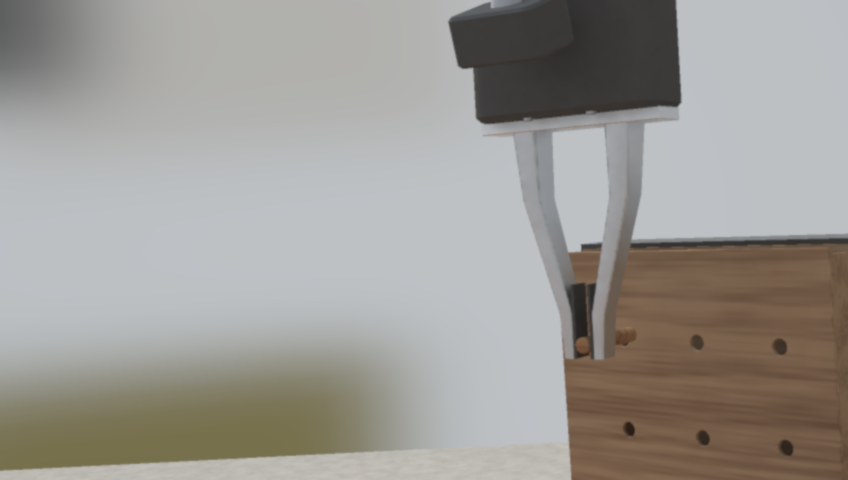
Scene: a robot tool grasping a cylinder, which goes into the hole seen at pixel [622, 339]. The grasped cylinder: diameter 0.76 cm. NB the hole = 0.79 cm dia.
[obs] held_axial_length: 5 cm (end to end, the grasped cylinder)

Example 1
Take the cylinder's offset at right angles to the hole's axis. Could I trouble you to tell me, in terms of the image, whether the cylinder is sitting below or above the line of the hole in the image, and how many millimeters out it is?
Above, 1.9 mm
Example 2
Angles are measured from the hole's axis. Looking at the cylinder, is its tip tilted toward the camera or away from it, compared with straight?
away
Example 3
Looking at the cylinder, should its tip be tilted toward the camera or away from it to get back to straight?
toward
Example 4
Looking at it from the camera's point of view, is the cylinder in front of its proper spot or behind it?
front
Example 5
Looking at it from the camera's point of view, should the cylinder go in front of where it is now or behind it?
behind
